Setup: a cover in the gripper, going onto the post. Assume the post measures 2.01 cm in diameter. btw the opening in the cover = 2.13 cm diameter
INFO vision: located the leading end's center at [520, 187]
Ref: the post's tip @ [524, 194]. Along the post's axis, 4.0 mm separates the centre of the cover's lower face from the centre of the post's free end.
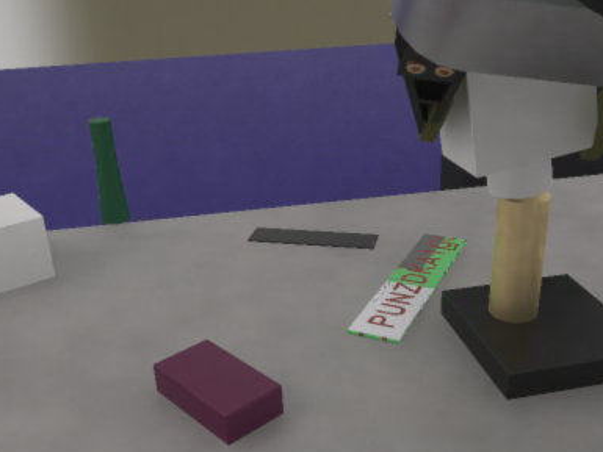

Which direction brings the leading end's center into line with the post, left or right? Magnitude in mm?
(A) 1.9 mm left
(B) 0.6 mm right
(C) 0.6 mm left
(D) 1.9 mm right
D
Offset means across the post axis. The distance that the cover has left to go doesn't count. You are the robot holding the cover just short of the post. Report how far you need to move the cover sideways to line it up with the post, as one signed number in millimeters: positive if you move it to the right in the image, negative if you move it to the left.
+1.9 mm
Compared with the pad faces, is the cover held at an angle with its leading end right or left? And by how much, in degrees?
16.9 degrees right
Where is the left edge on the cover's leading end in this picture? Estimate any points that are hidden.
[488, 189]
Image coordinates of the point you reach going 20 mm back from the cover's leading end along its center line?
[516, 137]
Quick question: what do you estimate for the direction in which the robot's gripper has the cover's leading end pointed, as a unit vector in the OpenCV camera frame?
[0.19, 0.89, 0.42]
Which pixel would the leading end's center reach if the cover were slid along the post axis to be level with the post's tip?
[519, 197]
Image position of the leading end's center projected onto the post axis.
[525, 184]
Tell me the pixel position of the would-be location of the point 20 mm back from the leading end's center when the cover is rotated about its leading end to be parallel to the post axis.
[524, 136]
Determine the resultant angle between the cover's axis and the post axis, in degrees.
9.3
